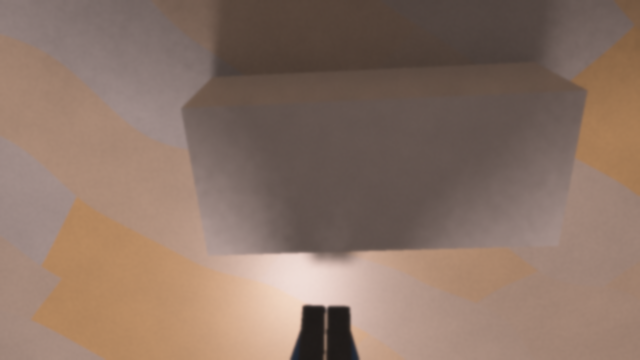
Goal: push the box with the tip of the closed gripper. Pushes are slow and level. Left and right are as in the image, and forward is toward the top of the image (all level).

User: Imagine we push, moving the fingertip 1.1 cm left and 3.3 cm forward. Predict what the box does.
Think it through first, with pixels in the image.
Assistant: The push goes from (326, 318) to (271, 188).
In the image, it goes mostly up.
The center of mass is at (375, 156). Projected to the push's height, it's at (376, 163).
The push's line passes left of the center of mass.
Pushing up, left of the center of mass, turns it clockwise.
Answer: It slides, and turns clockwise by about 25° (seen from above).
